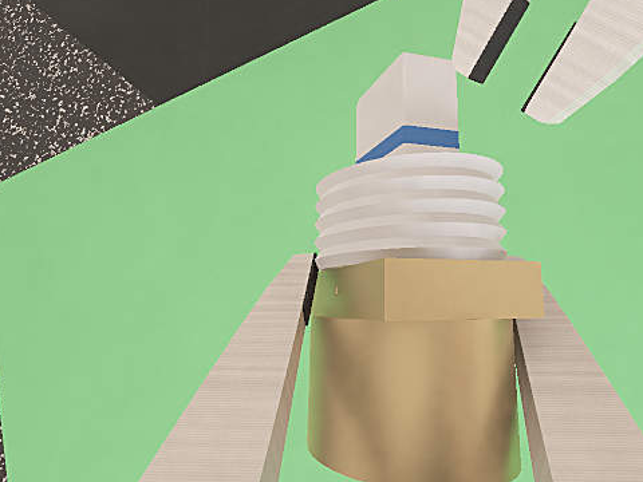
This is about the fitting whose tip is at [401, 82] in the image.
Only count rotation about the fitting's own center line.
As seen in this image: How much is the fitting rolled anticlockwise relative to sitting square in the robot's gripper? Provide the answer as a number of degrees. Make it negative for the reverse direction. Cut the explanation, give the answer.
-23
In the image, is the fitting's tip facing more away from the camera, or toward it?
Away
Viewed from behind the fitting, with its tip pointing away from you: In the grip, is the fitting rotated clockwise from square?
Yes
